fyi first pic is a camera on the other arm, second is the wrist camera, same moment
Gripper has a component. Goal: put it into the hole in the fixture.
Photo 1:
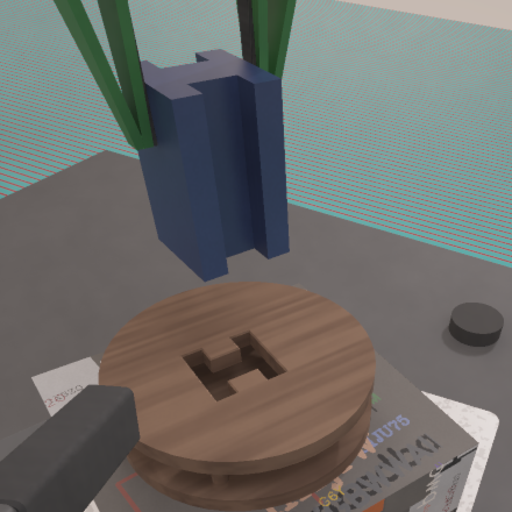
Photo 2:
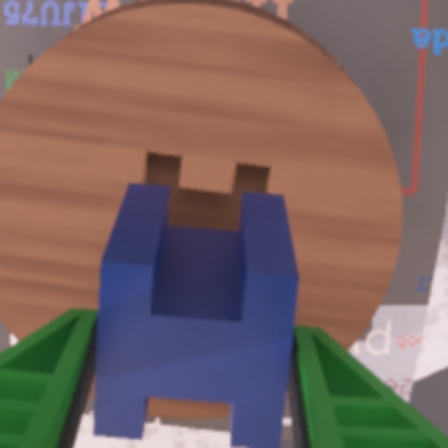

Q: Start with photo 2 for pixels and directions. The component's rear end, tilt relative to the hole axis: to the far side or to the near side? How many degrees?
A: 0°
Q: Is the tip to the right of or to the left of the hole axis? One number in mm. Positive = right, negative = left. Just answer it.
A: 0.4
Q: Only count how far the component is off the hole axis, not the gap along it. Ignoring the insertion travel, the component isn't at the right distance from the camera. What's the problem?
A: It's too close to the camera.
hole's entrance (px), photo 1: [233, 363]
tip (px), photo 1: [223, 245]
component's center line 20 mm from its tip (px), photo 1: [212, 165]
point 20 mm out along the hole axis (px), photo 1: [225, 312]
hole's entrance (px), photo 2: [201, 219]
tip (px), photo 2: [200, 262]
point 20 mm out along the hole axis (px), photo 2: [199, 250]
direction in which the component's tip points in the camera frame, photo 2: [0.03, -0.18, 0.98]
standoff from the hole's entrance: 44.5 mm
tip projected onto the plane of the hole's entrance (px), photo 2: [206, 190]
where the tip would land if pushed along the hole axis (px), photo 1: [242, 374]
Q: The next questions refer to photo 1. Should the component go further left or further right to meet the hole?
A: left
